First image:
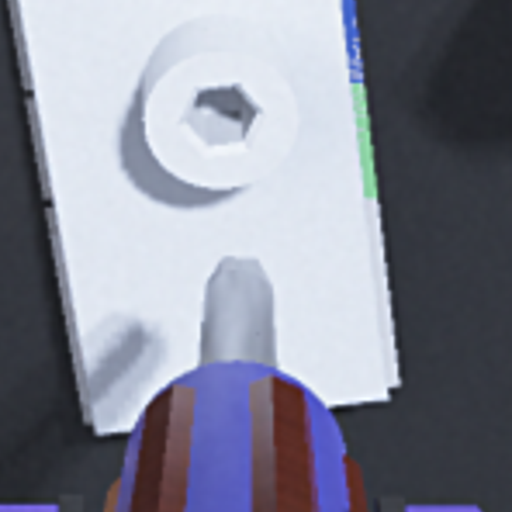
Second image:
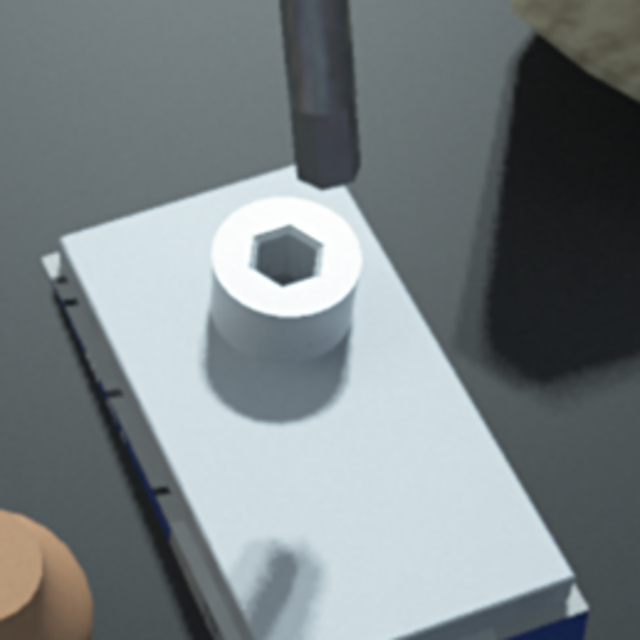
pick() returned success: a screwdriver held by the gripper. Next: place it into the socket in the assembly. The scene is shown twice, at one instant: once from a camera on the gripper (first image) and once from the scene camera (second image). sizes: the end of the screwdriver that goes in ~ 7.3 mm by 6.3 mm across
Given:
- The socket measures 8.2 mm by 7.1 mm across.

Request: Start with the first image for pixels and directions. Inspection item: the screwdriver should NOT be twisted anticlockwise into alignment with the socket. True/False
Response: False
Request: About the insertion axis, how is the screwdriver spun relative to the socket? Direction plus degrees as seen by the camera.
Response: CW 9°
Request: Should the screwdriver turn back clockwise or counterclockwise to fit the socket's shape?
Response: counterclockwise
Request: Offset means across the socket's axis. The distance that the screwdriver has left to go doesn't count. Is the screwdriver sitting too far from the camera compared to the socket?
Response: Yes
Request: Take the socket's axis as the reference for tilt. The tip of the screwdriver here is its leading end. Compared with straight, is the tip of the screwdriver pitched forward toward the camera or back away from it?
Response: The tip is pitched back away from the camera.
